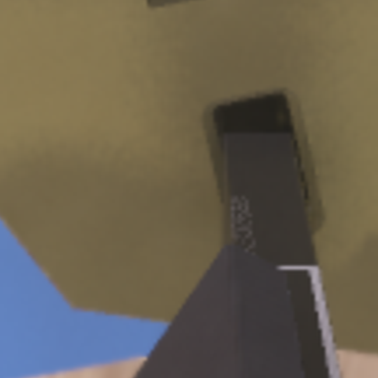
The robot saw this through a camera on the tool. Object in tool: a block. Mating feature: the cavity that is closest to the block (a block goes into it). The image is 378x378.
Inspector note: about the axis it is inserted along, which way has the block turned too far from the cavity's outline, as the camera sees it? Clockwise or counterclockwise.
clockwise
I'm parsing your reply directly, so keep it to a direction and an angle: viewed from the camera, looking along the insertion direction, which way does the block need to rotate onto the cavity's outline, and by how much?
counterclockwise 12°
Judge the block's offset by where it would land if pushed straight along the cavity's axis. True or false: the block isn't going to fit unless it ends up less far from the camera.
True
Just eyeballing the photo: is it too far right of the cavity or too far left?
It's too far left.
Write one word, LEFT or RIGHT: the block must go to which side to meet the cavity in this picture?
RIGHT
